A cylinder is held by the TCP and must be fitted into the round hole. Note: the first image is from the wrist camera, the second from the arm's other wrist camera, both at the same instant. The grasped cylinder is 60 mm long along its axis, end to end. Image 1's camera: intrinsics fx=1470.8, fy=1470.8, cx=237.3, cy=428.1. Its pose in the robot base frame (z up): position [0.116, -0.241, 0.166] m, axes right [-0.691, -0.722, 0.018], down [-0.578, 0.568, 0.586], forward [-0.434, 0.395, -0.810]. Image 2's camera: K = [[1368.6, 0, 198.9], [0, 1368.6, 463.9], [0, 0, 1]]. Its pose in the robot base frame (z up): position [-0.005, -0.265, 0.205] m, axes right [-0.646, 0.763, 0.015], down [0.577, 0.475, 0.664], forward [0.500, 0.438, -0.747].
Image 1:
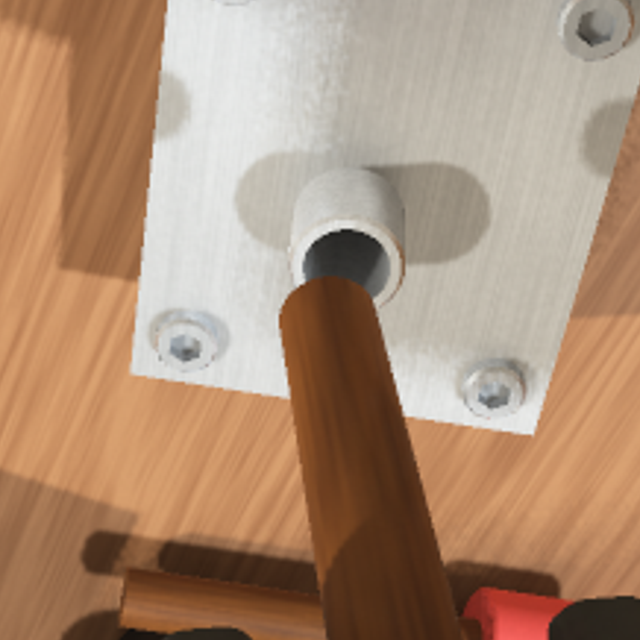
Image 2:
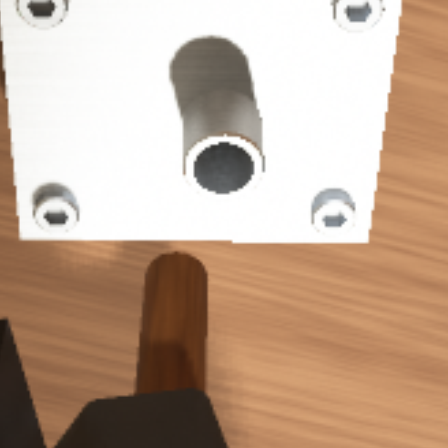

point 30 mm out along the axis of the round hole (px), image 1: (337, 464)
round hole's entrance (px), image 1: (346, 268)
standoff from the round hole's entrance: 19.6 mm
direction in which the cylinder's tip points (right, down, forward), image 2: [0.02, -0.64, 0.77]

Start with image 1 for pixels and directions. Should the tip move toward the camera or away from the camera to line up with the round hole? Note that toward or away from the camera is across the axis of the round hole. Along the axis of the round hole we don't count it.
away

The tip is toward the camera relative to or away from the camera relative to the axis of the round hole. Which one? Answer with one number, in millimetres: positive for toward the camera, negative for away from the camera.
6.3
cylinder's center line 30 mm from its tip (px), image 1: (378, 565)
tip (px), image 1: (327, 319)
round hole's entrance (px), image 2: (223, 168)
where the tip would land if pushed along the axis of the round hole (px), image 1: (335, 205)
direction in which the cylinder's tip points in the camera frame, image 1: [-0.05, -0.56, 0.83]

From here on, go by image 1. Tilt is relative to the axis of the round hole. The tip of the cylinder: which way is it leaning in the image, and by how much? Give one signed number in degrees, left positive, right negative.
7.8°

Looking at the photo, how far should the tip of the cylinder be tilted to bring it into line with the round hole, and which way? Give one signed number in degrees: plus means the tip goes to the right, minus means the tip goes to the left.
7.8°

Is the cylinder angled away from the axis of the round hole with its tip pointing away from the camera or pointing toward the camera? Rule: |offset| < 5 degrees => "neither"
neither
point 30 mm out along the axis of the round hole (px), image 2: (230, 324)

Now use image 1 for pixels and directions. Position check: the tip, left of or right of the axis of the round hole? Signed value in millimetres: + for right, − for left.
-1.3

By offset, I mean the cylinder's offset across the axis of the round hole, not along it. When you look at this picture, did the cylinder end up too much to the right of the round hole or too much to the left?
left
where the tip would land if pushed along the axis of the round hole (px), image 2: (176, 181)
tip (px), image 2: (176, 279)
